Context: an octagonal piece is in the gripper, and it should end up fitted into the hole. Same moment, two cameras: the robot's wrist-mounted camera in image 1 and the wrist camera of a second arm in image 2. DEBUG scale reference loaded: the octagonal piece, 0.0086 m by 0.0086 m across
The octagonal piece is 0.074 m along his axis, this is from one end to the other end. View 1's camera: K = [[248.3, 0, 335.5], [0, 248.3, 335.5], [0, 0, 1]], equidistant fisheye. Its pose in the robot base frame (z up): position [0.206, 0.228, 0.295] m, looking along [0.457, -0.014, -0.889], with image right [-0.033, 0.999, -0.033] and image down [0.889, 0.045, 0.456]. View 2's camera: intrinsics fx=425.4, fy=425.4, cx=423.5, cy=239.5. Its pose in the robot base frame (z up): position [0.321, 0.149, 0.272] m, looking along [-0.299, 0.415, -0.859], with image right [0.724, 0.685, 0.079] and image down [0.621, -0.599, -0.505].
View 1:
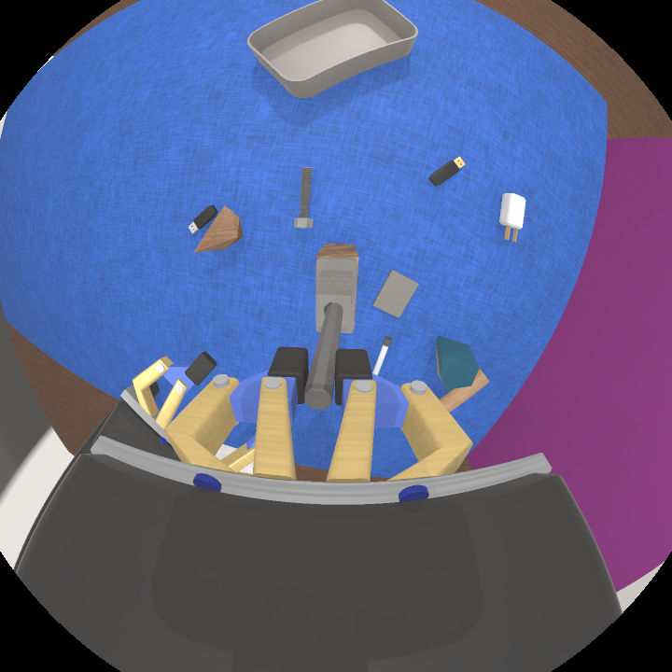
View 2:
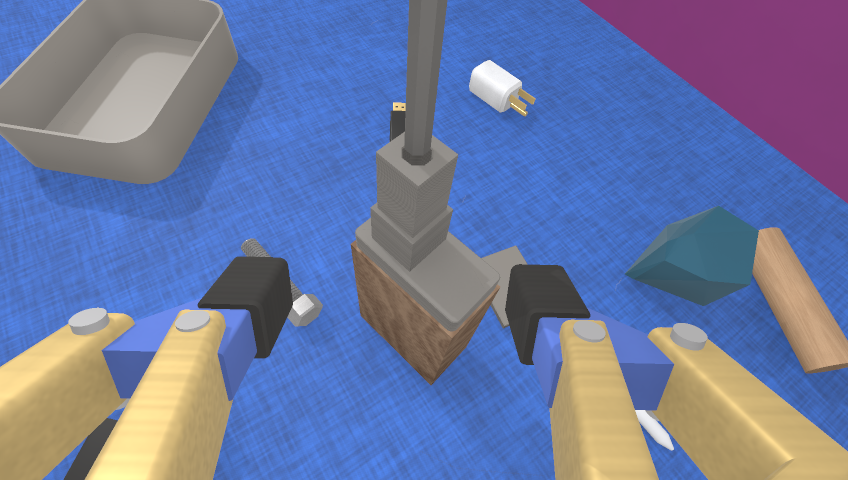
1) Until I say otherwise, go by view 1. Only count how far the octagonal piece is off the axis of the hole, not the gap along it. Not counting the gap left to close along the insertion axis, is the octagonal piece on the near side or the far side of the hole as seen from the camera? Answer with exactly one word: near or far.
near
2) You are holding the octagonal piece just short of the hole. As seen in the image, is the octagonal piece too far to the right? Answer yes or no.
Yes
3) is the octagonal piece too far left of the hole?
no
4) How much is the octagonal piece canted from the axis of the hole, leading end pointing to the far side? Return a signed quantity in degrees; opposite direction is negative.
-1
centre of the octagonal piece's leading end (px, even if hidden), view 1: [335, 310]
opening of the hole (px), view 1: [332, 311]
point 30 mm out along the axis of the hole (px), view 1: [330, 335]
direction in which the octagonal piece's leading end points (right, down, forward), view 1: [0.07, -0.47, 0.88]
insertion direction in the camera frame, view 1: [0.03, -0.46, 0.89]
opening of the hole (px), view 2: [417, 153]
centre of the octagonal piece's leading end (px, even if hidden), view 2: [417, 146]
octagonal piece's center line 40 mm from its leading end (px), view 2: [424, 40]
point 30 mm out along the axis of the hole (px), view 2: [424, 79]
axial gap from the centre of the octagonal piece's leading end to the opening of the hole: 1 mm
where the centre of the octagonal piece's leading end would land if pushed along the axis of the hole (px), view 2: [417, 148]
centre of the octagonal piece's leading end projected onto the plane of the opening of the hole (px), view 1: [335, 309]
